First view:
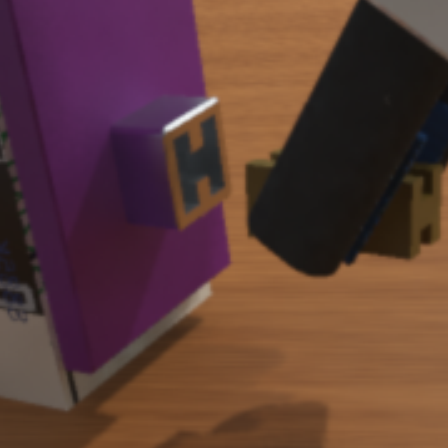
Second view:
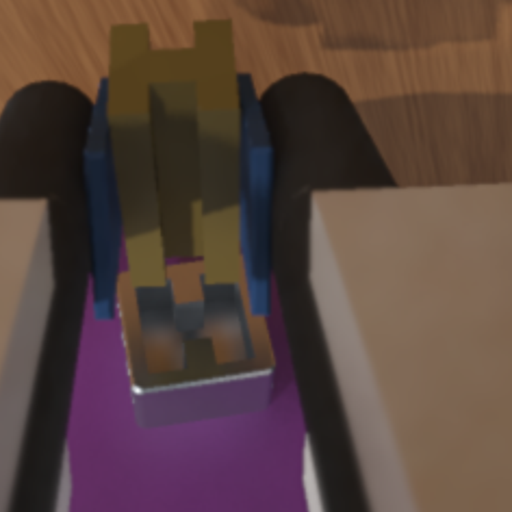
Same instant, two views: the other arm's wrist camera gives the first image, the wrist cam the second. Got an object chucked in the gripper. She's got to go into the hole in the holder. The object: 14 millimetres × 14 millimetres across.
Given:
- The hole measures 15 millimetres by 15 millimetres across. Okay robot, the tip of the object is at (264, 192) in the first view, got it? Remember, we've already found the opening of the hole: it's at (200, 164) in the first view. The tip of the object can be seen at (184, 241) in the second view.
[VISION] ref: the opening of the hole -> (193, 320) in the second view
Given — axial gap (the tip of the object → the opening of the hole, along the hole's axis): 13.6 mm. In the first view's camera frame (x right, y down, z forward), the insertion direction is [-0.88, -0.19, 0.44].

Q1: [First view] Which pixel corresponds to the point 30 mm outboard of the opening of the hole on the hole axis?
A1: (337, 177)
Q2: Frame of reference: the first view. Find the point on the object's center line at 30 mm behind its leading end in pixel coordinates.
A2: (408, 209)
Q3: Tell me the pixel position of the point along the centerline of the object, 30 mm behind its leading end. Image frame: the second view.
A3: (173, 87)
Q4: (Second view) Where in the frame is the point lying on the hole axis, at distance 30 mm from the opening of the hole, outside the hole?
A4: (191, 195)
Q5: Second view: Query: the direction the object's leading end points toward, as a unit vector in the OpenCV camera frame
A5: [0.05, 0.69, 0.73]
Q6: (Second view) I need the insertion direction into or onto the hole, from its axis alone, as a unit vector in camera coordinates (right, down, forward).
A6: [0.03, 0.67, 0.74]
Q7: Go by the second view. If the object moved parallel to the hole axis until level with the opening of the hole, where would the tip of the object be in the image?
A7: (185, 293)
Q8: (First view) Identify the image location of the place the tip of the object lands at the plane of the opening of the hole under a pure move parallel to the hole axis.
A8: (204, 186)
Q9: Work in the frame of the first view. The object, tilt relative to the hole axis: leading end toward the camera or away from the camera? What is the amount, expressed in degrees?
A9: Toward, 2 degrees
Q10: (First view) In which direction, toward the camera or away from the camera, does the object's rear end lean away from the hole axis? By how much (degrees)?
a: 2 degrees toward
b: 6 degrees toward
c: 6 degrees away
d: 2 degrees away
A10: d
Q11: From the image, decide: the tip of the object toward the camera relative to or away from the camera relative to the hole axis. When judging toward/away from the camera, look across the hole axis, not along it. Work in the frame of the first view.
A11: Away
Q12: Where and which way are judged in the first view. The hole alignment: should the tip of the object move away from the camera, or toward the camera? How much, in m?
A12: Toward, 0.0022 m
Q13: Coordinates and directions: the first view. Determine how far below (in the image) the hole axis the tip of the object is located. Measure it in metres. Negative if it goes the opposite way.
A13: 0.0040
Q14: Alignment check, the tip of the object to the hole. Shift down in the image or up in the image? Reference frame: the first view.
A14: Up
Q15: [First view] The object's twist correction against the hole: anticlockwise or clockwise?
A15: The twist correction is anticlockwise.
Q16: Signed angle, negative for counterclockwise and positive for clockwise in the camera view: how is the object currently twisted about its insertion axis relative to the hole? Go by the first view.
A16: 8°
